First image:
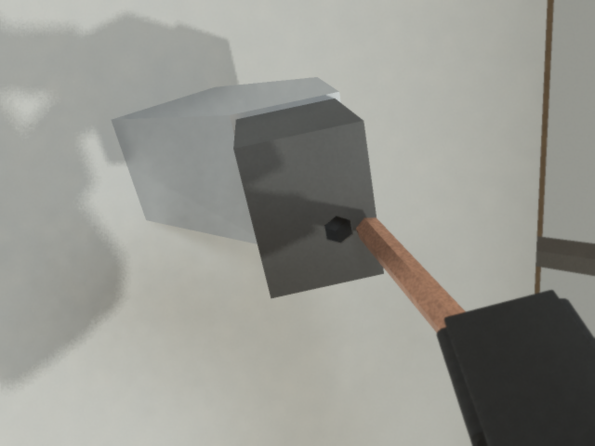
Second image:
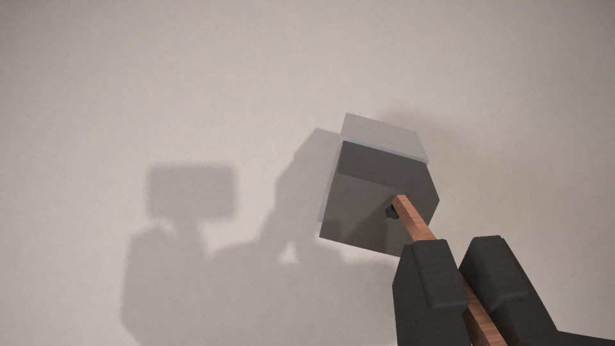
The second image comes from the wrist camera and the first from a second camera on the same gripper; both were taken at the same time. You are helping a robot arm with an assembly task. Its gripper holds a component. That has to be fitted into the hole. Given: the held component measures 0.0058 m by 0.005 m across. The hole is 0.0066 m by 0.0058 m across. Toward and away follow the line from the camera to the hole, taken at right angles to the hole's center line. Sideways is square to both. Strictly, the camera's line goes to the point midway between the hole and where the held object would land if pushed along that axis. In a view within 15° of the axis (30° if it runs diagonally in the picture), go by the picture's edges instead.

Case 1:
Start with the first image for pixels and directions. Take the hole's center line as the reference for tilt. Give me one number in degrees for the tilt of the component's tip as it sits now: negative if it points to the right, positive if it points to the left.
+6.6°
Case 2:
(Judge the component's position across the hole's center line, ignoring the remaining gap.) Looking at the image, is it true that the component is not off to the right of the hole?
No
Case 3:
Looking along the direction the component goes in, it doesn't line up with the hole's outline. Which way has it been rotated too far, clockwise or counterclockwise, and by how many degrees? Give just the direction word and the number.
counterclockwise 12.6
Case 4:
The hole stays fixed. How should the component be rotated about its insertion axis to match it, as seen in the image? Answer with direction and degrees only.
clockwise 12.6 degrees
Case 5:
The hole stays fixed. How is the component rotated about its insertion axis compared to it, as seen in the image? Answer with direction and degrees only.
counterclockwise 12.6 degrees
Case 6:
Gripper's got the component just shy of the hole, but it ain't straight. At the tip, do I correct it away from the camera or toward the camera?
Away
